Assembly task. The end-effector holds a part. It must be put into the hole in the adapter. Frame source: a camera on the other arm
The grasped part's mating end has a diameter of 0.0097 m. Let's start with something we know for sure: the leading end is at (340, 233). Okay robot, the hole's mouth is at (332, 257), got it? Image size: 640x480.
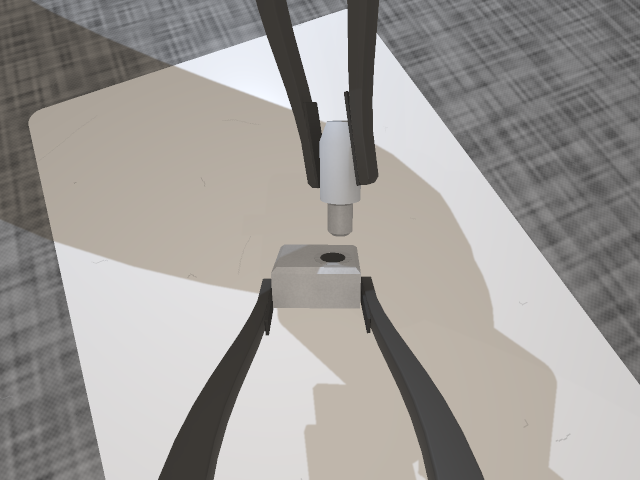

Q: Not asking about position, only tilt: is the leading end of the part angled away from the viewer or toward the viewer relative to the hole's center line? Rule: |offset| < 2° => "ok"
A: ok

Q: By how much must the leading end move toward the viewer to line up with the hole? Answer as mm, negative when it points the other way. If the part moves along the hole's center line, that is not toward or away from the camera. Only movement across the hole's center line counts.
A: -3.8

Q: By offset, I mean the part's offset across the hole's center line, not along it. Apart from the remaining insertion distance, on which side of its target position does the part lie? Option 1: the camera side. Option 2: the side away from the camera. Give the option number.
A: 1

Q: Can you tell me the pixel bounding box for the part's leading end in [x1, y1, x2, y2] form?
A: [331, 230, 348, 236]

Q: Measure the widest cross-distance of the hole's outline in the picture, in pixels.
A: 25 px

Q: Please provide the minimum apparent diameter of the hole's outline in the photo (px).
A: 10 px

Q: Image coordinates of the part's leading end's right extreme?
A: (348, 233)

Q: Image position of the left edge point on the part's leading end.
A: (331, 233)

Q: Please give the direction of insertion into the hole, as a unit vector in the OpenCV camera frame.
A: [0.01, 0.95, 0.32]

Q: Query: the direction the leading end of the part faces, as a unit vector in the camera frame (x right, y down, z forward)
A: [0.01, 0.95, 0.32]

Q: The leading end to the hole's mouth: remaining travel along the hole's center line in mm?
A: 11.8 mm

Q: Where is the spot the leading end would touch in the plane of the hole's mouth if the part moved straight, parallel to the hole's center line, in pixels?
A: (339, 261)
